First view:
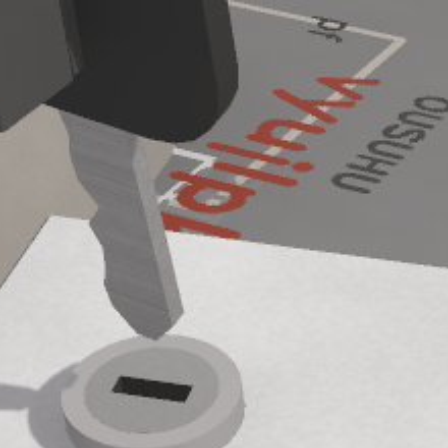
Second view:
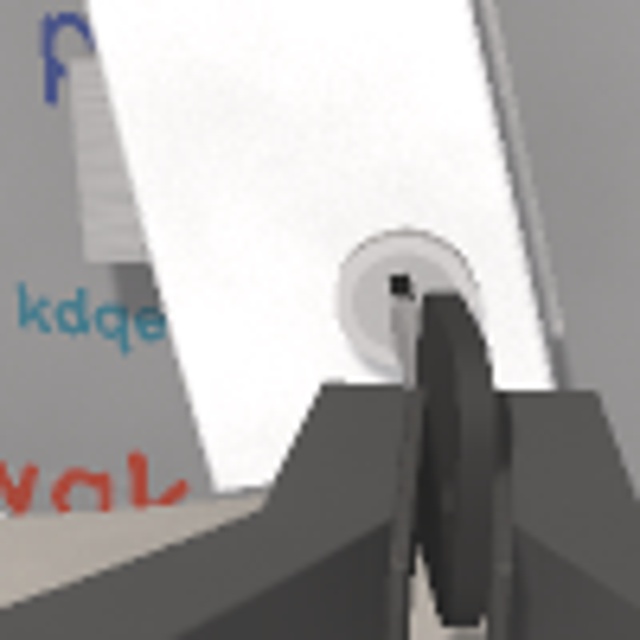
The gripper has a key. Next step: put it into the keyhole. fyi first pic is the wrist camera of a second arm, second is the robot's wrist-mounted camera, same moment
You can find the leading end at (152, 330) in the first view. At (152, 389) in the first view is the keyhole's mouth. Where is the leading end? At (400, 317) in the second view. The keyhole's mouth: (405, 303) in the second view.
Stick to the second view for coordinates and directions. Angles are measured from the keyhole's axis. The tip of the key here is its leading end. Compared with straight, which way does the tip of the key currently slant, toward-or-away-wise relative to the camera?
Away from the camera
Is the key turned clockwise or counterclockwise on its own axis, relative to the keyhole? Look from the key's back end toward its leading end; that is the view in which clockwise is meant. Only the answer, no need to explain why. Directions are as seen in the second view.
clockwise
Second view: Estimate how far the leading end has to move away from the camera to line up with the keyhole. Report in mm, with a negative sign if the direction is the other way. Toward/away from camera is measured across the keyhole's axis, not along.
+1
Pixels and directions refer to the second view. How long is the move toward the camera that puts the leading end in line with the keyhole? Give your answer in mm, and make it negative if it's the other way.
-1
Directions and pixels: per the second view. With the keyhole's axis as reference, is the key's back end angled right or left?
right
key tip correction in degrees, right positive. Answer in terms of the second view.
9
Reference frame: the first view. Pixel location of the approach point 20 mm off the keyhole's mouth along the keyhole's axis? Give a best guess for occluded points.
(124, 215)
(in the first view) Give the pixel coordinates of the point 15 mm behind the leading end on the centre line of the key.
(121, 212)
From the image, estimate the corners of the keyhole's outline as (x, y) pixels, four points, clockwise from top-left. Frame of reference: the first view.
(119, 375), (193, 386), (185, 403), (110, 392)
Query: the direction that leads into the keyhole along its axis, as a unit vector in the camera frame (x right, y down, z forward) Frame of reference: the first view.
[-0.04, 0.72, 0.69]
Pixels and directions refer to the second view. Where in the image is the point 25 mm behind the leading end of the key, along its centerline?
(428, 394)
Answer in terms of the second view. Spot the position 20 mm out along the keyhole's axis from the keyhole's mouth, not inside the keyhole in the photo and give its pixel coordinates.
(395, 365)
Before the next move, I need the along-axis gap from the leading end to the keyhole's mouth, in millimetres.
7
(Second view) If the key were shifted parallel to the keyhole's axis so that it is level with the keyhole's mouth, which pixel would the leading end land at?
(403, 295)
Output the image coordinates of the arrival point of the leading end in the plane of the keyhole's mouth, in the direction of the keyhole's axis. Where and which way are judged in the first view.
(161, 390)
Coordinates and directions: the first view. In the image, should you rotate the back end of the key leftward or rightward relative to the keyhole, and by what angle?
Rightward, 4°
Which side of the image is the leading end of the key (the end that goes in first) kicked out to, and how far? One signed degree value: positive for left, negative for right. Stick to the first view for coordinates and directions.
-4°
